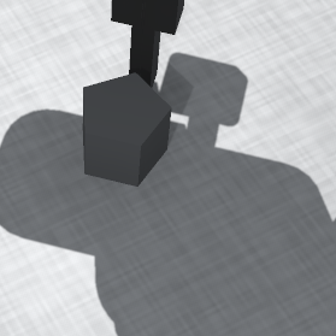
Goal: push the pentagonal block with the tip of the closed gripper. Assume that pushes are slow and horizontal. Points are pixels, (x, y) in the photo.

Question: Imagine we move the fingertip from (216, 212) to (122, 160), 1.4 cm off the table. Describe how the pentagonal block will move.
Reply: It slides, and turns clockwise by about 20° (seen from above).
